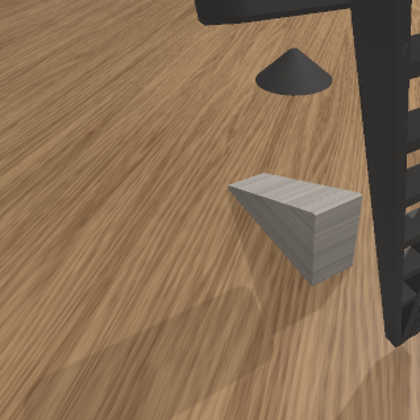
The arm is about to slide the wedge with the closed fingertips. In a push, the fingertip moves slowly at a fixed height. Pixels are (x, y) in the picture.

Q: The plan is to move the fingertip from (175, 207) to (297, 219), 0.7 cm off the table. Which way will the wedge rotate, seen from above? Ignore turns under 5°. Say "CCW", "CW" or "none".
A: CW
